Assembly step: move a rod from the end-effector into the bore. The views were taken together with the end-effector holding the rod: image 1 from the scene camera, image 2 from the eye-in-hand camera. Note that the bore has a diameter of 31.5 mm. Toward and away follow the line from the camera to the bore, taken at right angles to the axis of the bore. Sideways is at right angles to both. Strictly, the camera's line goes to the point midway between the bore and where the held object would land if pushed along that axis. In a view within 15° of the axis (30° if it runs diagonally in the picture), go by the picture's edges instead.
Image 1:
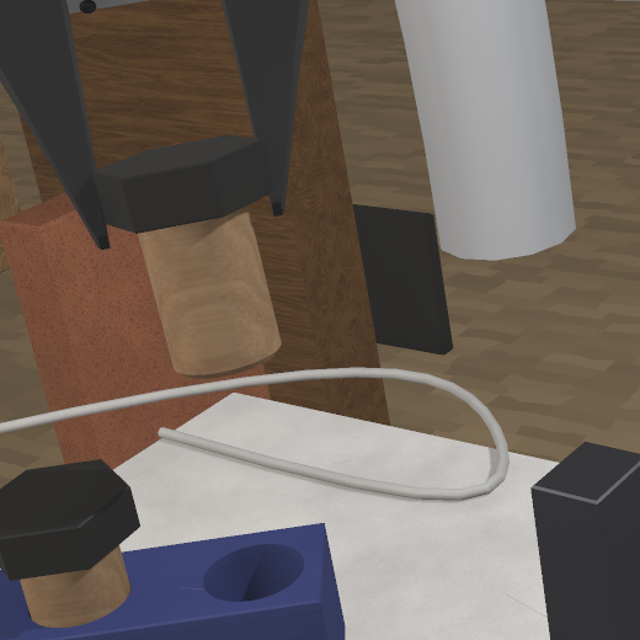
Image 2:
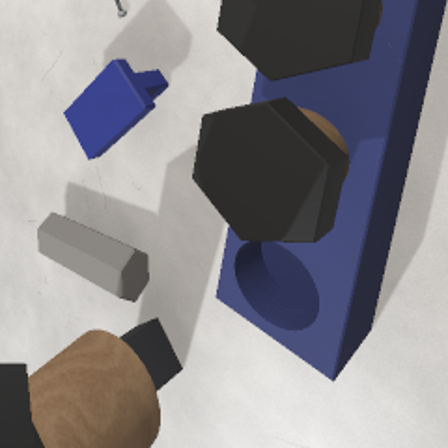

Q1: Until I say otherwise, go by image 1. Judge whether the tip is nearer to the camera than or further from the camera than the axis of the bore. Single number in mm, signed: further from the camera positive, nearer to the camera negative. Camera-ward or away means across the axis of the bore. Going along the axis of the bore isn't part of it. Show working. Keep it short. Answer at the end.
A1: Image 1: tip at [229, 361], bore at [253, 572]
Image 2: tip at [117, 383], bore at [274, 283]
Let g be the gap along the axis, d the offset away from image 1's camera, and s the offset to the right in image 1
s ≈ 6.4 mm
In image 1 it looks 58.7 mm out along the axis: 0.85 g + 0.52 d = 58.7
In image 2 it looks 54.7 mm out along the axis: 0.59 g - 0.49 d + 0.64 s = 54.7
Solving: g = 76.1 mm, d = -11.6 mm
So: -11.6
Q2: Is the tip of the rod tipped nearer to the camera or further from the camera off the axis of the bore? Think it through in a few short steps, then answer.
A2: Tip at [229, 361]
50 mm back along its center line: [185, 189]
If it were straight, that would be at [192, 193]
The difference has a component of 7.1 px further from the camera
At about 1.12 px/mm, that's 7.1 / 1.12 = 6.3 mm
Its rear end leans asin(6.3 / 50) = 7° that way, so its tip points nearer to the camera
So: nearer
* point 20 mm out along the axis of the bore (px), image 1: [241, 516]
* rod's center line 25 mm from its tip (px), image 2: [63, 437]
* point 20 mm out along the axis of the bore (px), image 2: [248, 305]
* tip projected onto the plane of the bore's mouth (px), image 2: [243, 286]
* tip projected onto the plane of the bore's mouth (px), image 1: [278, 587]
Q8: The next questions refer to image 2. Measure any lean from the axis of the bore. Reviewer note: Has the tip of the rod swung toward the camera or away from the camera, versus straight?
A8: The tip has swung 6° away from the camera.
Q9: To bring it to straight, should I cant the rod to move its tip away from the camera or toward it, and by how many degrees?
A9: Tip toward the camera, 6°
